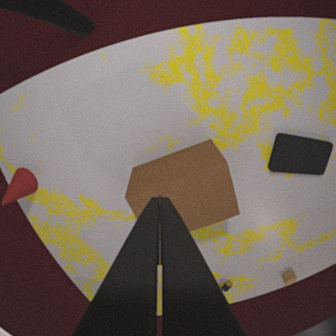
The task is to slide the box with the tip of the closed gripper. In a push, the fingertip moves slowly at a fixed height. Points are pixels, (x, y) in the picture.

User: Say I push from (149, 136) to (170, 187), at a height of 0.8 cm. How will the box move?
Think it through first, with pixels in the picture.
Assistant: In the picture, it goes mostly down.
The center of mass is at (182, 189). Projected to the push's height, it's at (180, 178).
The push's line passes left of the center of mass.
Pushing down, left of the center of mass, turns it counterclockwise.
Answer: It slides, and turns counterclockwise by about 15° (seen from above).
